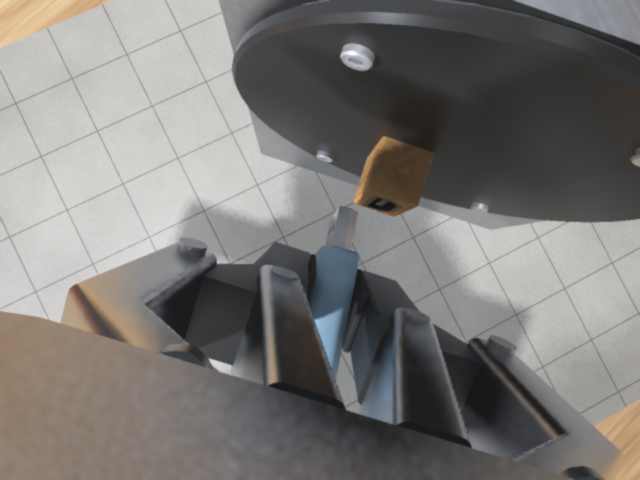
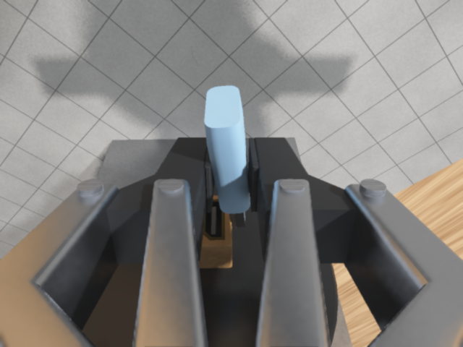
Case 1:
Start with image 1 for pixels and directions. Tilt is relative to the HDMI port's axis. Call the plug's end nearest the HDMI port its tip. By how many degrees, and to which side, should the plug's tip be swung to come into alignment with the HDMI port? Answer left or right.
6 degrees, right
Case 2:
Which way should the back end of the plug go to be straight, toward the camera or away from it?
Away from the camera, by 4°.
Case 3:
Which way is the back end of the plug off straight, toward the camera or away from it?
Toward the camera, by 4°.
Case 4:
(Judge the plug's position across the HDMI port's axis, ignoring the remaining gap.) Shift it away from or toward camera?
Away
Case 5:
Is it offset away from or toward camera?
Toward
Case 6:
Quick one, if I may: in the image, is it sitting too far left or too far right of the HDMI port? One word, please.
left
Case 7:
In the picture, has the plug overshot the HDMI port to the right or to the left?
It has overshot to the left.
